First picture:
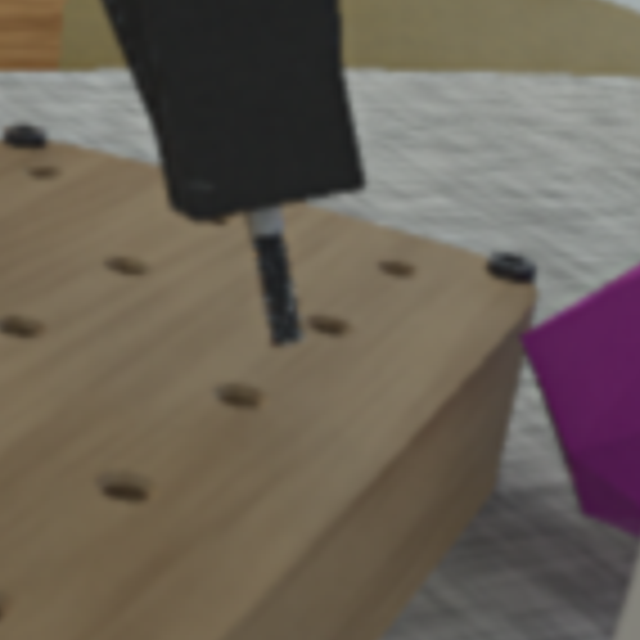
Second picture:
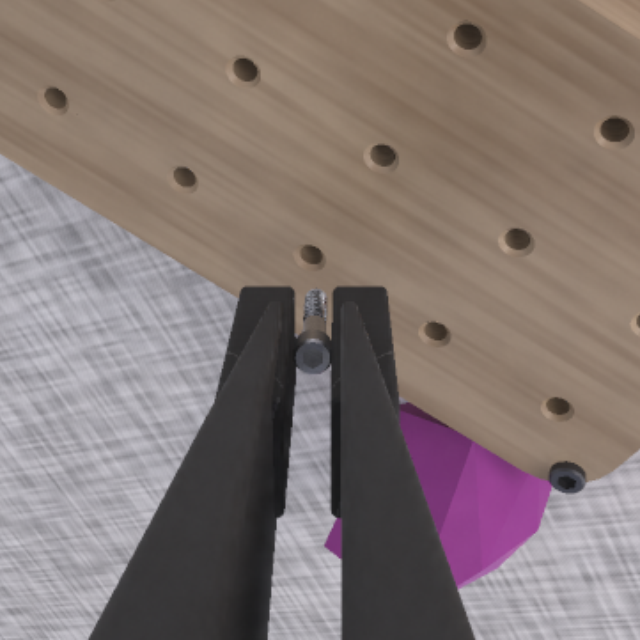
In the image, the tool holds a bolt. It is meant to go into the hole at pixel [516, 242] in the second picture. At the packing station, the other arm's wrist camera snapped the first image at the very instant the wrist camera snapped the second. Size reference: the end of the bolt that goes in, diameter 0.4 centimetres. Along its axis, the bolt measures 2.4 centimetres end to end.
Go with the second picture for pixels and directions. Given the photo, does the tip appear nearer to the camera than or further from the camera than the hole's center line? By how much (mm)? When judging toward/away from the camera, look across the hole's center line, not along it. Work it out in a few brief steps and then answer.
The second picture: tip at [316, 298], hole at [516, 242]
The first picture: tip at [287, 342], hole at [127, 266]
Let g be the gap along the axis, d the offset away from the second picture's camera, and s the offset to the right in the second picture
s ≈ -29.4 mm
In the second picture it looks 17.6 mm out along the axis: 0.6 g + 0.79 d + 0.11 s = 17.6
In the first picture it looks -5.6 mm out along the axis: 0.94 g - 0.05 d + 0.33 s = -5.6
Solving: g = 5.5 mm, d = 22.2 mm
Final answer: further, 22.2 mm
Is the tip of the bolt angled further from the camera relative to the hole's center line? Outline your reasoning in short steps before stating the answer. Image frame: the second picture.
If it were straight, the bolt would be seen about 43° from end-on
It's seen about 23° from end-on
Its tail end leans 43 - 23 = 20° nearer to the camera, so its tip points further from the camera
Final answer: yes
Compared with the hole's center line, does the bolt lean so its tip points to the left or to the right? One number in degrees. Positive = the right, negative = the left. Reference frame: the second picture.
-10
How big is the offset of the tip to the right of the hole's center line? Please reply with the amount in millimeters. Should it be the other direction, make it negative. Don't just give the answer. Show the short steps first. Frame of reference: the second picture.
Tip at [316, 298], hole at [516, 242]
Gap along the axis ≈ 5.4 mm
Pushed straight in, it lands at [324, 279]
Its miss has a component of 169.2 px to the left
Scale that way ≈ 5.75 px/mm
Offset = 169.2 / 5.75 = 29.4 mm
Final answer: -29.4
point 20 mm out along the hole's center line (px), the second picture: [499, 319]
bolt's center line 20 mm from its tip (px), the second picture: [313, 347]
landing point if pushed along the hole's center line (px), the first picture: [279, 389]
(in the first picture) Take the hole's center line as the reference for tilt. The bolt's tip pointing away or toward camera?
toward
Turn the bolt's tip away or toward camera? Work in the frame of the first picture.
away
